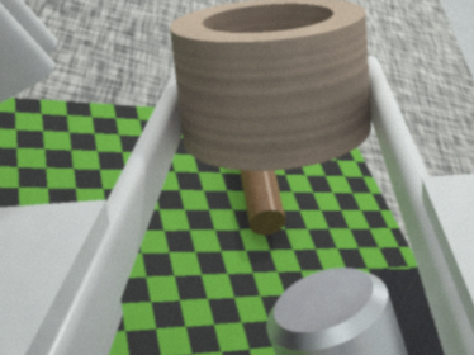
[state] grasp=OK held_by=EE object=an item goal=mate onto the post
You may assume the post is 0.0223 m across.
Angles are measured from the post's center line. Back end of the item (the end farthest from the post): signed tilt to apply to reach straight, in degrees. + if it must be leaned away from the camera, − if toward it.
3.0°

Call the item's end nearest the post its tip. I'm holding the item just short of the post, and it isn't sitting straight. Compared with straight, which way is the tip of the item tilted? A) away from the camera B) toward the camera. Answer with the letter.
A

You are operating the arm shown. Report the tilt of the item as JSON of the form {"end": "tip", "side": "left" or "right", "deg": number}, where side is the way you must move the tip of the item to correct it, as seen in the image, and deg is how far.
{"end": "tip", "side": "right", "deg": 12.9}

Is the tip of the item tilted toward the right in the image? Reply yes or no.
no

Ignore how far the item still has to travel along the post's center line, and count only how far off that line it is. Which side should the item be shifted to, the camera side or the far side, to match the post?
The camera side, 9.7 mm.
